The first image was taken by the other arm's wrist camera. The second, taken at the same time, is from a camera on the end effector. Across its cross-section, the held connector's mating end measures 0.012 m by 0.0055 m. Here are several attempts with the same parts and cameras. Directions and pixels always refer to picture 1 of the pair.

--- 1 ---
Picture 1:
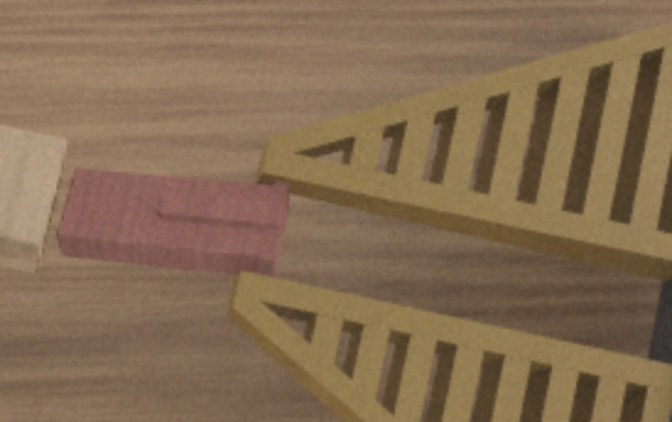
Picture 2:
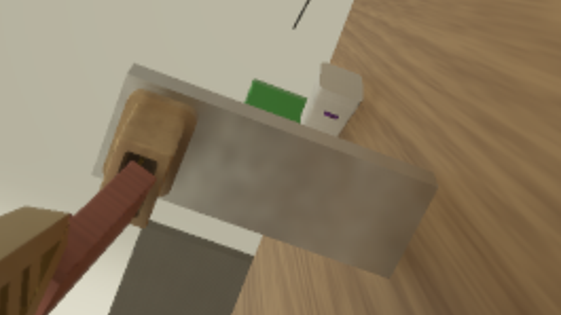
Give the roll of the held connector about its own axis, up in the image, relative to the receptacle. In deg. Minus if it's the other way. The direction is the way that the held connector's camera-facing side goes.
+9
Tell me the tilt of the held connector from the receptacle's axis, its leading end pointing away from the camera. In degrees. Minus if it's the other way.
+12
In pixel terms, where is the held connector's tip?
(68,211)

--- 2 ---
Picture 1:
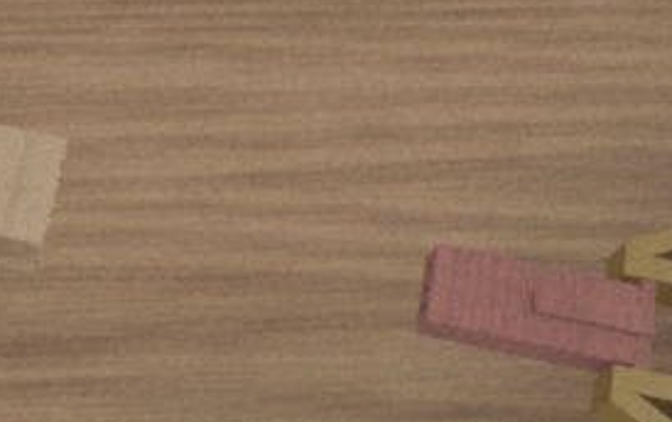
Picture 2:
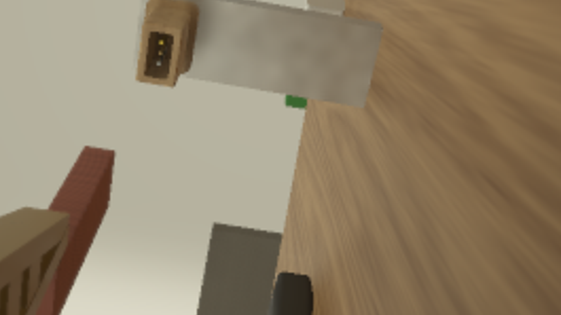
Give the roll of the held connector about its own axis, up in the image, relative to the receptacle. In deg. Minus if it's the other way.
0
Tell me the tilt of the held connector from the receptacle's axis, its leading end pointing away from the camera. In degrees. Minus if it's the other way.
0
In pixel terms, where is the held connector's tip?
(426,288)

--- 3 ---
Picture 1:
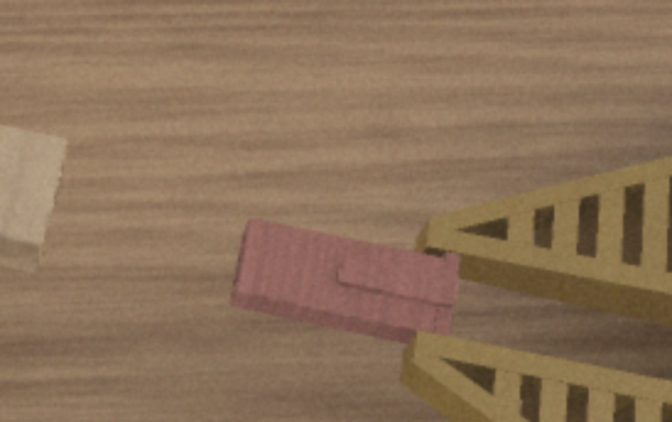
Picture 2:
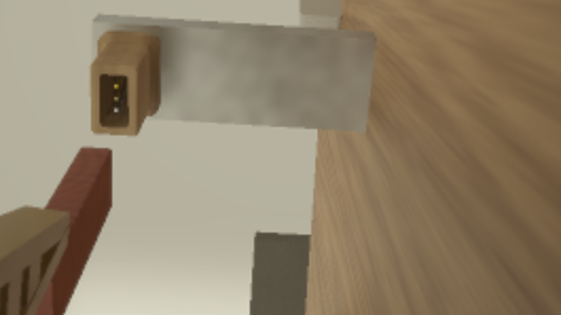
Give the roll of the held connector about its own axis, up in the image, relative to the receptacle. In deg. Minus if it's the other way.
0
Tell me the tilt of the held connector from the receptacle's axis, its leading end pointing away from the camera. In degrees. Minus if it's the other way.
0
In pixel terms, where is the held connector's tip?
(239,261)

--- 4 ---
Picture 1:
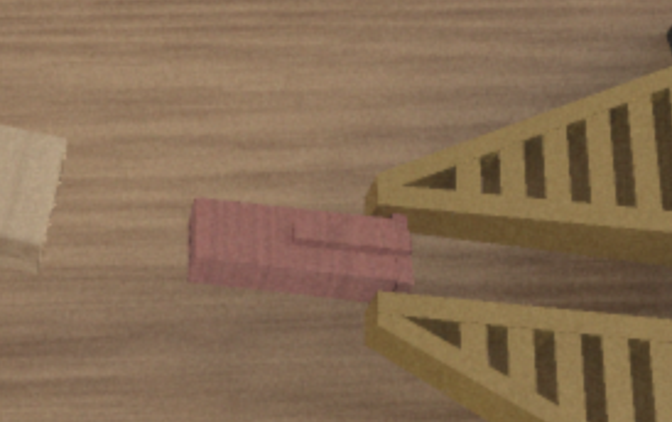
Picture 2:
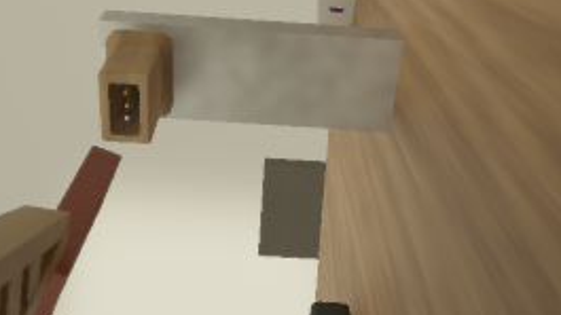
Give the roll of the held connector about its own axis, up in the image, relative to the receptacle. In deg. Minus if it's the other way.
+20
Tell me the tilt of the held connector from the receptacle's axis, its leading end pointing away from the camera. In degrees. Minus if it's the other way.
-3
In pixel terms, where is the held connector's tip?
(190,239)

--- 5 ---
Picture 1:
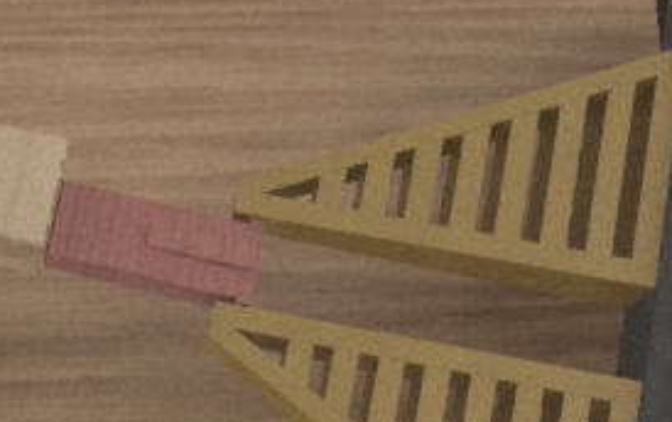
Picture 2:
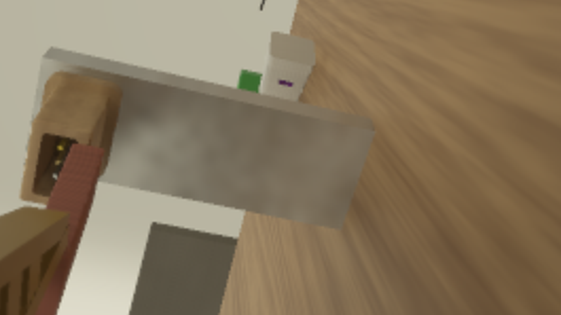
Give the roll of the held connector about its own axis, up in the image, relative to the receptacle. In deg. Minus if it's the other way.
0
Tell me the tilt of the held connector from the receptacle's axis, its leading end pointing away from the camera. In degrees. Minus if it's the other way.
-3
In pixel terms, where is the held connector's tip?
(52,223)

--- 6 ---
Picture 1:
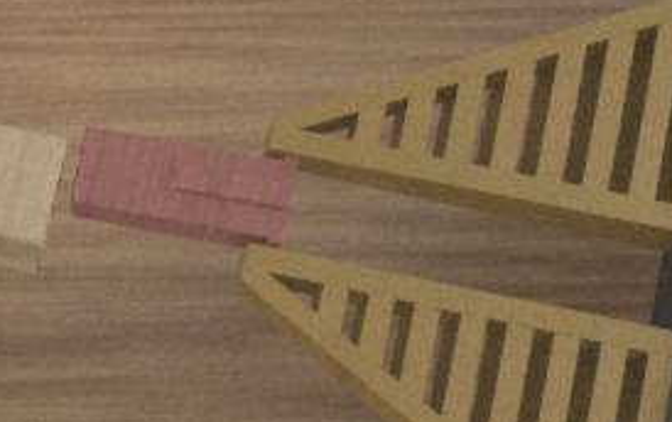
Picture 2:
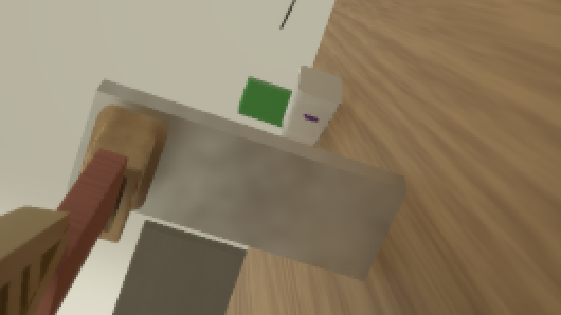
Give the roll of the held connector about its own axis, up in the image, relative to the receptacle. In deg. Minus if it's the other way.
-2
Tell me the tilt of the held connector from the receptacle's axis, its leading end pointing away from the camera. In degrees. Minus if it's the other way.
+4
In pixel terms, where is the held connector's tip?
(77,170)
